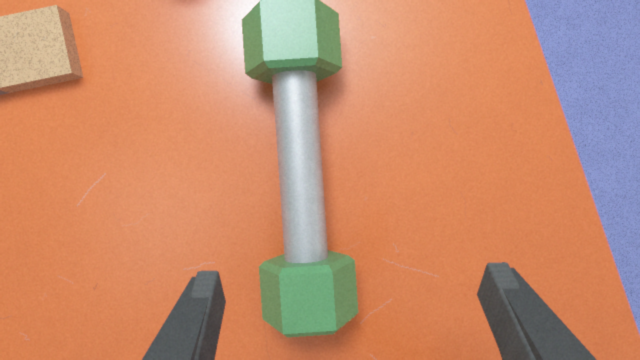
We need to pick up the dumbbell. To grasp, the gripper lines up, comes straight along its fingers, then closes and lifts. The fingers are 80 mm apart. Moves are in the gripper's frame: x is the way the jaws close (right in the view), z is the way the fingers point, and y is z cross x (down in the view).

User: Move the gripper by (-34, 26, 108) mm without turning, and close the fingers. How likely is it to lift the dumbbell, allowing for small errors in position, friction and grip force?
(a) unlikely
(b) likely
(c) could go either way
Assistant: b

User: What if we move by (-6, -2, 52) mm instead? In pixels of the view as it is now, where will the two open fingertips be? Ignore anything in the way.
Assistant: (228, 182) and (423, 177)

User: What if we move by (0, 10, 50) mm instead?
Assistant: (246, 208) and (435, 202)
